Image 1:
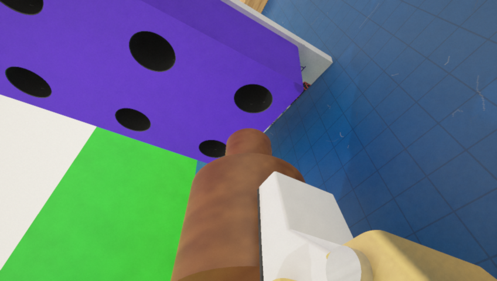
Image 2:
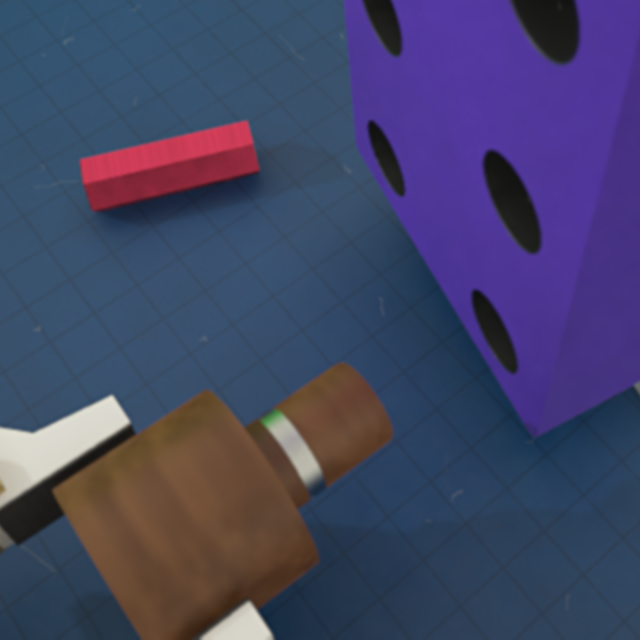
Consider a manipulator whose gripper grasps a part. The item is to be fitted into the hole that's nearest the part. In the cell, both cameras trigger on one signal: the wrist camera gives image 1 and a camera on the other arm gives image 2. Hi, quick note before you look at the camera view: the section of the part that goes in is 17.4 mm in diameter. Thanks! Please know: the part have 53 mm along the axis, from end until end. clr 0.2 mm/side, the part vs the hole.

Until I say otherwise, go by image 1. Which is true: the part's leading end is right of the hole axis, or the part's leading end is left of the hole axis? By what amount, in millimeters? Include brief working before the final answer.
Tip at (248, 144), hole at (253, 99)
Gap along the axis ≈ 28.7 mm
Pushed straight in, it lands at (251, 95)
Its miss has a component of 1.6 px left
Scale that way ≈ 2.14 px/mm
Offset = 1.6 / 2.14 = 0.7 mm
Answer: 0.7 mm left
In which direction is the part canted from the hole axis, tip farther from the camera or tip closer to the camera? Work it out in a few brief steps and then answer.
Tip at (248, 144)
30 mm back along its center line: (248, 211)
If it were straight, that would be at (243, 219)
The difference has a component of 6.8 px closer to the camera
At about 1.25 px/mm, that's 6.8 / 1.25 = 5.4 mm
Its back end leans asin(5.4 / 30) = 10° that way, so its tip points farther from the camera
Answer: Farther
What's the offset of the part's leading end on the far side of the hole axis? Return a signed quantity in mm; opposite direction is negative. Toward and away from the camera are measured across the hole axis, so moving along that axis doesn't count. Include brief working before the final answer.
Image 1: tip at (248, 144), hole at (253, 99)
Image 2: tip at (366, 400), hole at (493, 331)
Let g be the gap along the axis, d the offset away from image 1's camera, and s the offset to the right in image 1
s ≈ -0.7 mm
In image 1 it looks 17.5 mm out along the axis: 0.67 g + 0.74 d = 17.5
In image 2 it looks 27.1 mm out along the axis: 0.96 g + 0.2 d + 0.17 s = 27.1
Solving: g = 28.9 mm, d = -2.5 mm
Answer: -2.5
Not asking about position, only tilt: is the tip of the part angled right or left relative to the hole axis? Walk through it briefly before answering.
Tip at (248, 144)
30 mm back along its center line: (248, 211)
If it were straight, that would be at (243, 219)
The difference has a component of 4.3 px right
At about 3.24 px/mm, that's 4.3 / 3.24 = 1.3 mm
Its back end leans asin(1.3 / 30) = 2° that way, so its tip points left
Answer: Left
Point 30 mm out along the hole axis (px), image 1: (250, 150)
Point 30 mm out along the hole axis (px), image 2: (356, 399)
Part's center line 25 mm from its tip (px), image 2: (253, 480)
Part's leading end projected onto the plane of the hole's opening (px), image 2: (498, 334)
